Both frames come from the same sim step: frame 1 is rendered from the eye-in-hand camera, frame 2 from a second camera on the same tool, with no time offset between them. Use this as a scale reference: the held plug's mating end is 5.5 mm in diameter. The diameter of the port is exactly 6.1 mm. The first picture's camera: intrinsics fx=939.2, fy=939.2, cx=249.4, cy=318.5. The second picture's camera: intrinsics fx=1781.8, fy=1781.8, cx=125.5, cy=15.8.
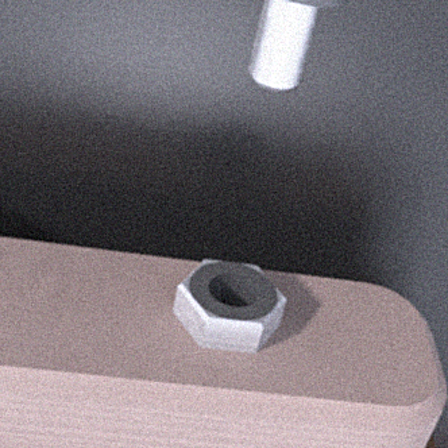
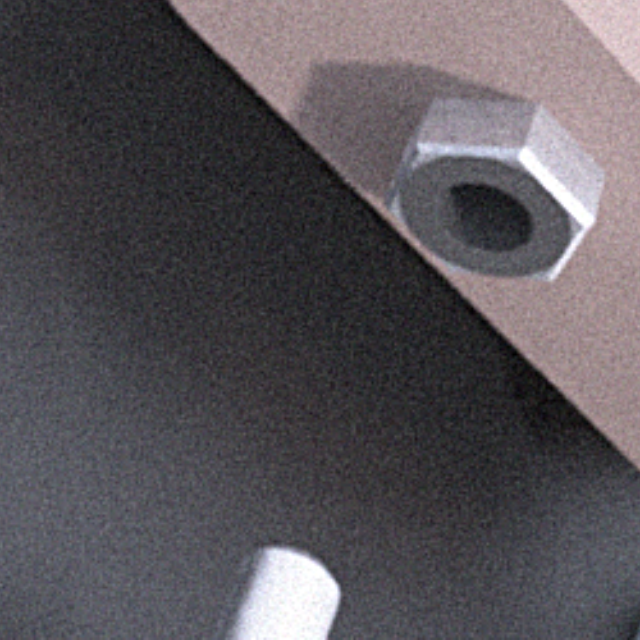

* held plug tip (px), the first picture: (272, 82)
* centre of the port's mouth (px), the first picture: (233, 290)
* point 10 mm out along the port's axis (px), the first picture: (249, 222)
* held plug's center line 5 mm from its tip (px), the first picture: (283, 38)
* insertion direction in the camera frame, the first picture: [-0.19, 0.74, 0.65]
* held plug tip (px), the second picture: (295, 567)
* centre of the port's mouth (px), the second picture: (483, 217)
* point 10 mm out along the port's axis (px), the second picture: (443, 343)
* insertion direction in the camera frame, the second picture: [0.37, -0.64, 0.67]
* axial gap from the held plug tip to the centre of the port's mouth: 24.0 mm
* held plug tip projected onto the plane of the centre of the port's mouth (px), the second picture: (409, 245)
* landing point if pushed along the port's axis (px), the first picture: (231, 257)
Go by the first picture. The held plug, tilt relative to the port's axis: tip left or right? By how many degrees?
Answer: left, 1°
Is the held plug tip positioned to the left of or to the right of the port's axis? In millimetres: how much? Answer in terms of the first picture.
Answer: left, 1.1 mm
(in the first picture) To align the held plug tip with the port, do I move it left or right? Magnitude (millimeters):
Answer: right, 1.1 mm
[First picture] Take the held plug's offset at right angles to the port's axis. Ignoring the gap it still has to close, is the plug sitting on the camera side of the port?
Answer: No
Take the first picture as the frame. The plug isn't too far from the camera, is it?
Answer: Yes, it is.
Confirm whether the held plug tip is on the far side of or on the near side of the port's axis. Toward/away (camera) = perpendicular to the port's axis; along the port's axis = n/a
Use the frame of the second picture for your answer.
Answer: far side
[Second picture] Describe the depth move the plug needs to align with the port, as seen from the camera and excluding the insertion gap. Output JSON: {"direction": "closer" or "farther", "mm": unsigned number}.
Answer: {"direction": "closer", "mm": 5.0}
